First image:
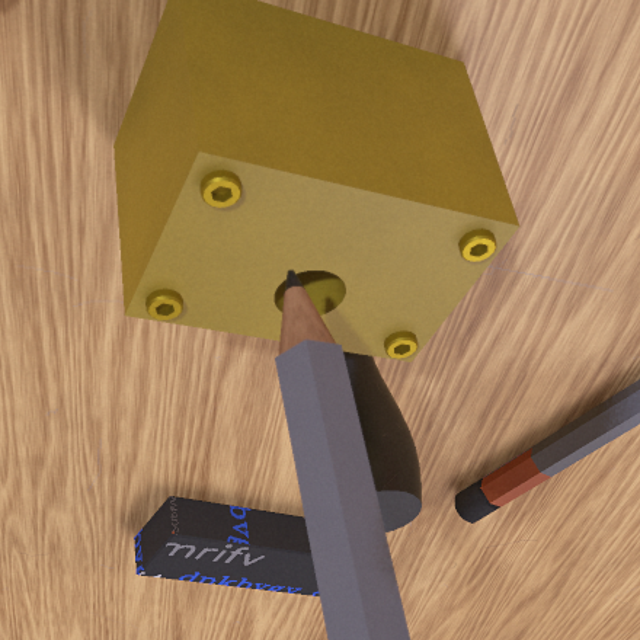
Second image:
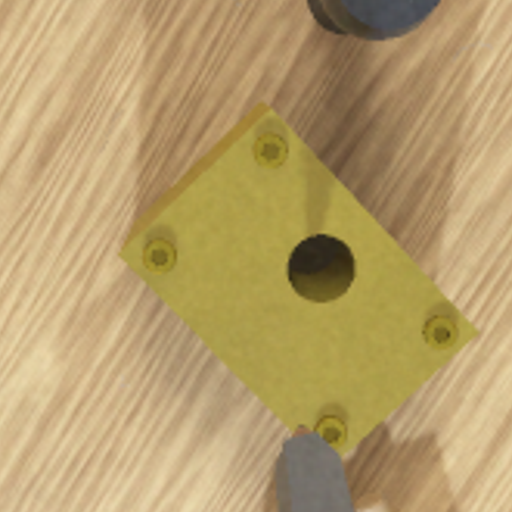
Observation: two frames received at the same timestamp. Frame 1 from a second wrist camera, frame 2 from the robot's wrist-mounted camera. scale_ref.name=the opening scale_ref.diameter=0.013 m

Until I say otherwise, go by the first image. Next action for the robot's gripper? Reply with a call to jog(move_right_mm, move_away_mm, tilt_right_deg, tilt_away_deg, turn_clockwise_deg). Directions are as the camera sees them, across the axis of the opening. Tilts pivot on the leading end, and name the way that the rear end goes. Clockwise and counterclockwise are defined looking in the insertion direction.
jog(2.4, 25.9, -1, 1, 0)
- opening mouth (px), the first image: (310, 294)
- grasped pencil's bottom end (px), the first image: (290, 272)
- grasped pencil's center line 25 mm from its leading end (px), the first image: (319, 406)
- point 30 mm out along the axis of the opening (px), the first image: (336, 435)
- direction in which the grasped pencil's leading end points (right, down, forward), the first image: [-0.16, -0.81, 0.56]
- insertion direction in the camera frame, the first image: [-0.14, -0.82, 0.55]
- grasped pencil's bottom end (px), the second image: (301, 427)
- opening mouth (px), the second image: (321, 268)
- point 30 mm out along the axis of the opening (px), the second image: (339, 301)
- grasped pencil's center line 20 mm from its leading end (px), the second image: (308, 468)
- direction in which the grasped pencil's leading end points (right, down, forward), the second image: [0.00, -0.18, 0.98]
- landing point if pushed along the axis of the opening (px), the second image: (294, 400)
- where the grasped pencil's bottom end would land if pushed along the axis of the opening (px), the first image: (276, 194)
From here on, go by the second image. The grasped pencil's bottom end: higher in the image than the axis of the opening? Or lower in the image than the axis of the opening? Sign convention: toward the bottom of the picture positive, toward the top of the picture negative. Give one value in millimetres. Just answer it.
+25.5
